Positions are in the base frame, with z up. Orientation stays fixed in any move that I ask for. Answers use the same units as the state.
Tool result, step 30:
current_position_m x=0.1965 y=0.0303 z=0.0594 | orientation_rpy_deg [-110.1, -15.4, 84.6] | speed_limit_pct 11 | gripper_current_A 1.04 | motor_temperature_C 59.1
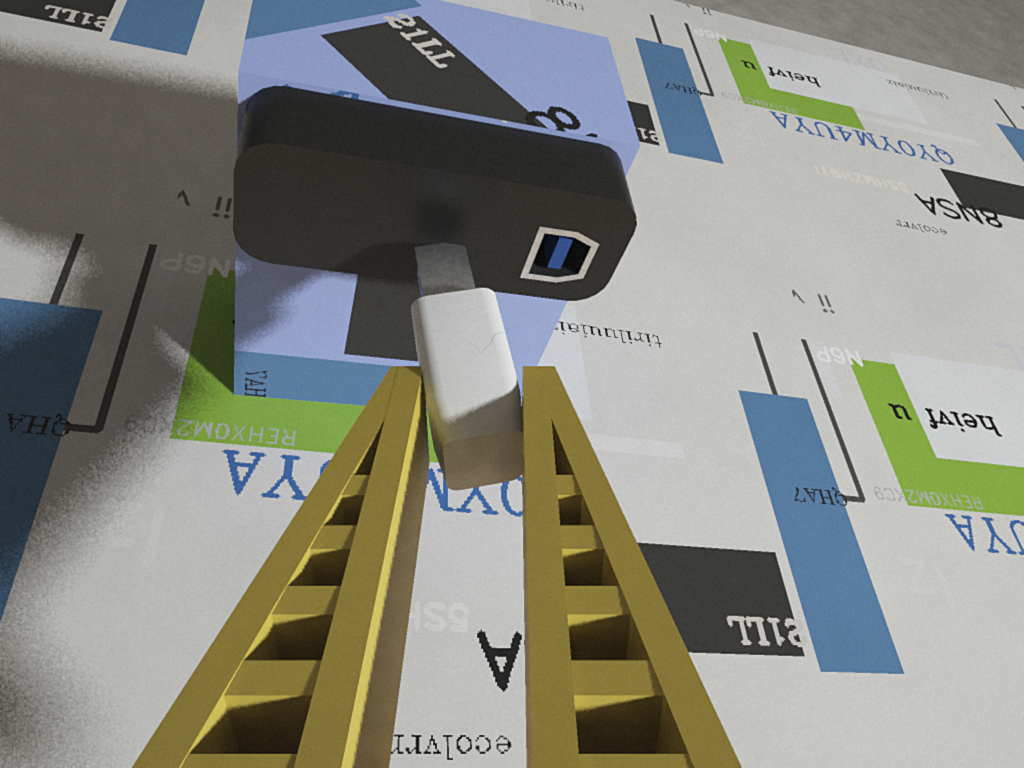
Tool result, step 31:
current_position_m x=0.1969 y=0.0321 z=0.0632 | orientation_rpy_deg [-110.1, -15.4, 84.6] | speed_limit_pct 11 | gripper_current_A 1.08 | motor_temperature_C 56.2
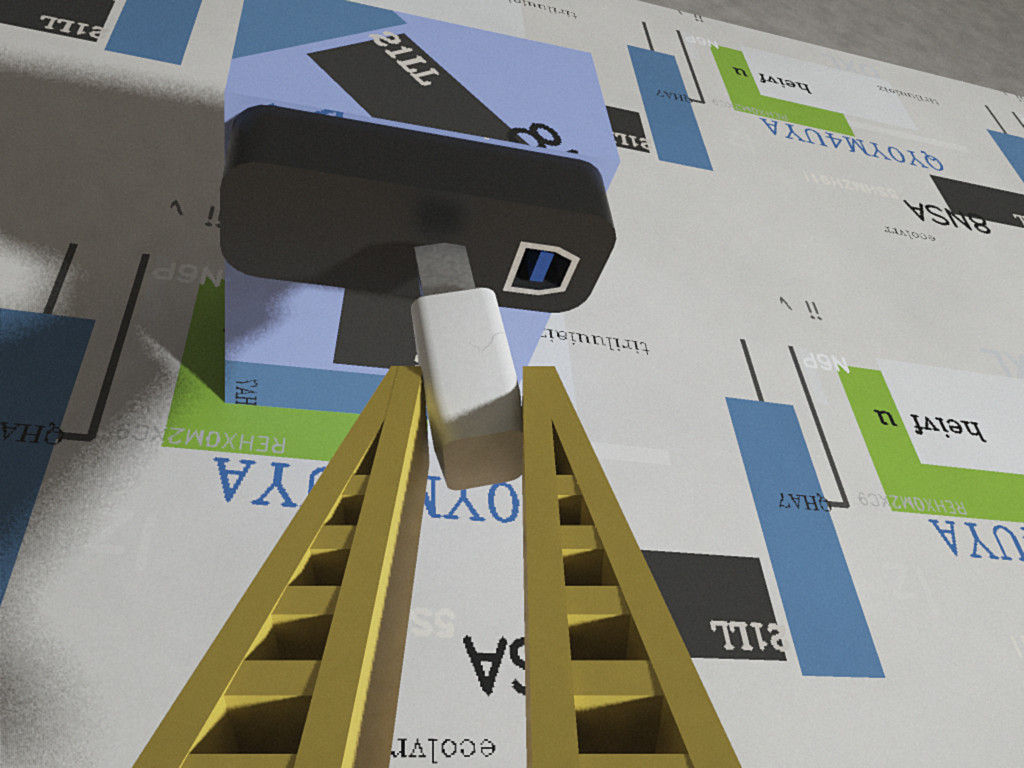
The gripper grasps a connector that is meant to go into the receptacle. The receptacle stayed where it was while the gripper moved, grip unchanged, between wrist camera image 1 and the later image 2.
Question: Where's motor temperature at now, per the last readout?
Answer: 56.2 C

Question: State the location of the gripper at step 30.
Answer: x=0.1965 y=0.0303 z=0.0594

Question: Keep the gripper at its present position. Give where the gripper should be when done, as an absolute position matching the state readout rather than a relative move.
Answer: x=0.1969 y=0.0321 z=0.0632
